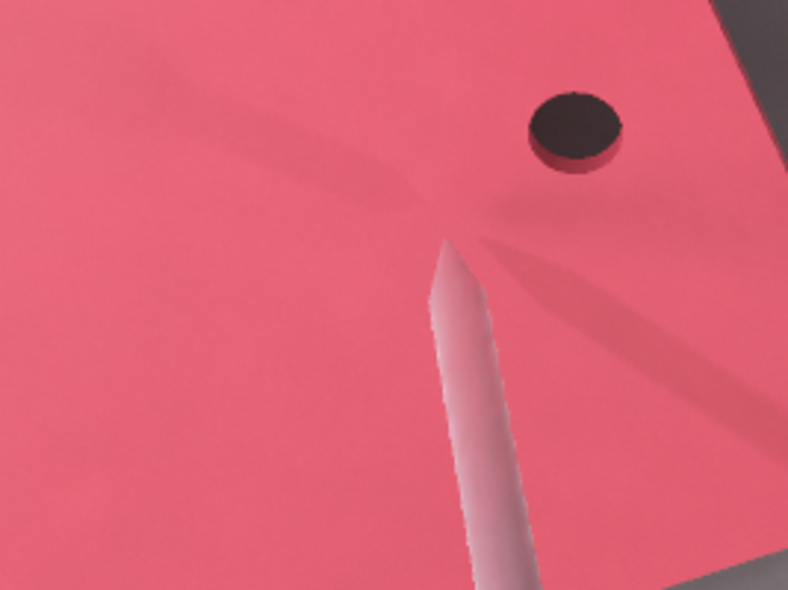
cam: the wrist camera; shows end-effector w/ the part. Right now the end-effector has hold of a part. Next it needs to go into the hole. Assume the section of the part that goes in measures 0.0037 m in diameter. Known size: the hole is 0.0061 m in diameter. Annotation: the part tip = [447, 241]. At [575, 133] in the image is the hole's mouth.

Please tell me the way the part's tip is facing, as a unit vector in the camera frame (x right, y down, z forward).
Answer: [-0.17, -0.59, 0.79]

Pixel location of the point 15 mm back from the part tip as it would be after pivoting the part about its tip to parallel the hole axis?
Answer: [432, 380]

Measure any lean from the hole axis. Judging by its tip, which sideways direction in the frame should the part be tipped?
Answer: Right

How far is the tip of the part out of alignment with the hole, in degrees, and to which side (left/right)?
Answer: 11 degrees, left

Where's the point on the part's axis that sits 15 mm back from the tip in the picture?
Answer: [476, 408]

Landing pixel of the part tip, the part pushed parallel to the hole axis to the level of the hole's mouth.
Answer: [449, 218]

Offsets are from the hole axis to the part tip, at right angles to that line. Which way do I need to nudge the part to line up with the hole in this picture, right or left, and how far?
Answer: Right, 7.7 mm

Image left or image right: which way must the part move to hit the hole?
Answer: Image right

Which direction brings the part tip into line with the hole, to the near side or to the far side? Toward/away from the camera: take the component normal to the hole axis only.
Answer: Near side

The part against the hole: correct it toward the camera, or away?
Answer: toward the camera

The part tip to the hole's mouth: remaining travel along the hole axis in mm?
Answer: 2.8 mm

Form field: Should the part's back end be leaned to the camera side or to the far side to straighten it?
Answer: The back end should be leaned 8° to the camera side.

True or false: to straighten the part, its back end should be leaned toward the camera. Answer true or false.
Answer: true
